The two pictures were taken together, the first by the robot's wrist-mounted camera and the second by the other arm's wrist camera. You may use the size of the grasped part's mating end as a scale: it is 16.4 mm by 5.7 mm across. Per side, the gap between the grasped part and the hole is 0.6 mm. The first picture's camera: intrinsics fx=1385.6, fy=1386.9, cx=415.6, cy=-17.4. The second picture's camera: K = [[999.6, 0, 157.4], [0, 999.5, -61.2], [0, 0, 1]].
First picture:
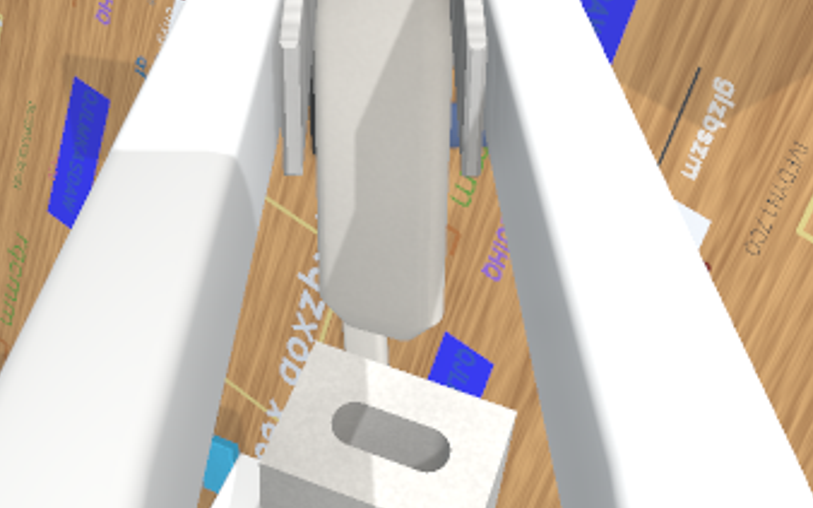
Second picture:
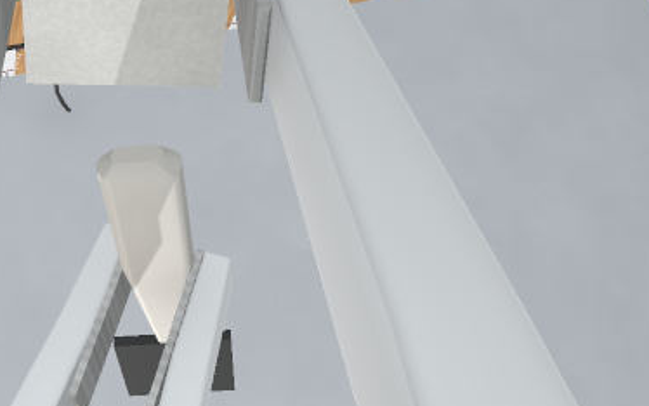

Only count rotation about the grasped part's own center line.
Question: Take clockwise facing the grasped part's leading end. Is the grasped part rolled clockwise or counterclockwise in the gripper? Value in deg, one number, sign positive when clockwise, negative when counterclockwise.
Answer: -20.6
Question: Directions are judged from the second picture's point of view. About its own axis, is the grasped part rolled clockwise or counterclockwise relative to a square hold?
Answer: Counterclockwise
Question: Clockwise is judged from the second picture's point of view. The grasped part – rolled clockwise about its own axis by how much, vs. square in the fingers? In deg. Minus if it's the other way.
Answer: -20.6
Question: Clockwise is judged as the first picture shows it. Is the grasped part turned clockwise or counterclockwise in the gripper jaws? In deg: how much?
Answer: Clockwise, 20.6 degrees
